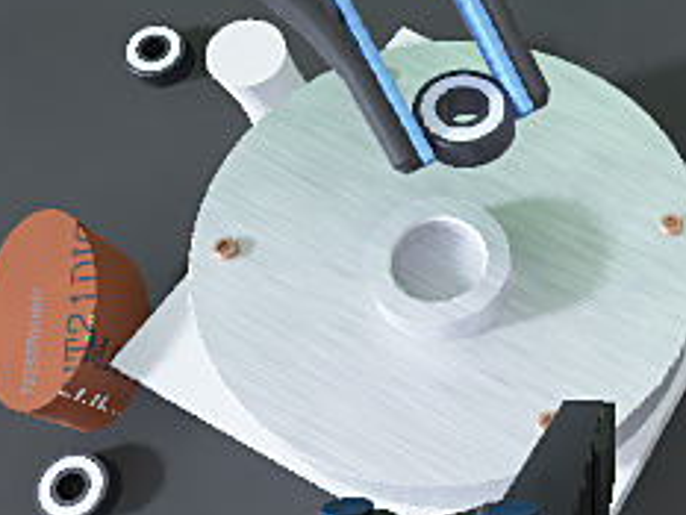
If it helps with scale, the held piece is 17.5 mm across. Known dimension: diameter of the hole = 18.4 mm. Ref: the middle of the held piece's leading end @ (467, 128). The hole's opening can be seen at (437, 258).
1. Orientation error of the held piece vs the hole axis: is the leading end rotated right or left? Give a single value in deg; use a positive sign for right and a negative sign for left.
-1
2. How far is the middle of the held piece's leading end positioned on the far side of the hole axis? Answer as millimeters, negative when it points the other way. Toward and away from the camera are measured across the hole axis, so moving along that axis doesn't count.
10.7
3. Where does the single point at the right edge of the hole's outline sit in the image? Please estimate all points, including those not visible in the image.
(482, 247)
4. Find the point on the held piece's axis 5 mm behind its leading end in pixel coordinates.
(463, 109)
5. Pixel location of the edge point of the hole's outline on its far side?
(427, 220)
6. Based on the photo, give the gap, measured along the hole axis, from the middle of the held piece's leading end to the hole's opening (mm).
23.7 mm
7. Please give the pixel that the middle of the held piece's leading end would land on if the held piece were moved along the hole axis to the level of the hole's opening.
(482, 201)
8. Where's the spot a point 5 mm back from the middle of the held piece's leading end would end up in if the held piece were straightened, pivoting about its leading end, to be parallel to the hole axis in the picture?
(463, 110)
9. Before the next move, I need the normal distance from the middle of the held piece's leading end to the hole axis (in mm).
15.8 mm
